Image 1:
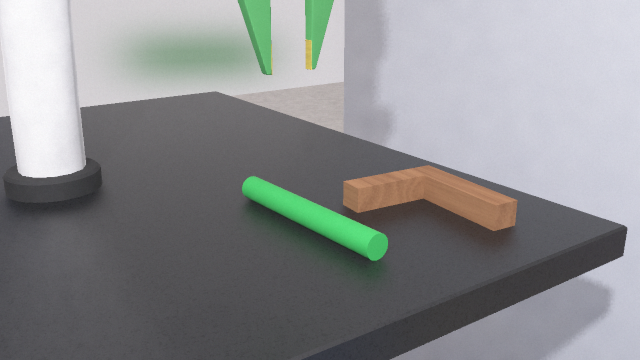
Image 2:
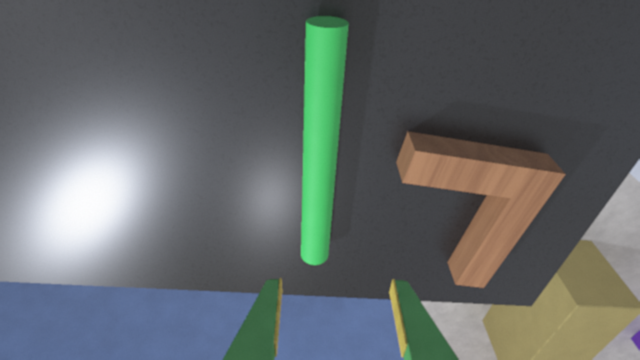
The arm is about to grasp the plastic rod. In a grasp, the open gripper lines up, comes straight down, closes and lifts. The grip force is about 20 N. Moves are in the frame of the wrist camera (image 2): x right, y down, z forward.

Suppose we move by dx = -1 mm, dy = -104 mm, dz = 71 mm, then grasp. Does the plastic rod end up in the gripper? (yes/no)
yes

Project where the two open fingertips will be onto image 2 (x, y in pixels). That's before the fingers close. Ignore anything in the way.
(294, 58) and (365, 60)

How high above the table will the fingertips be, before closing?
7 mm
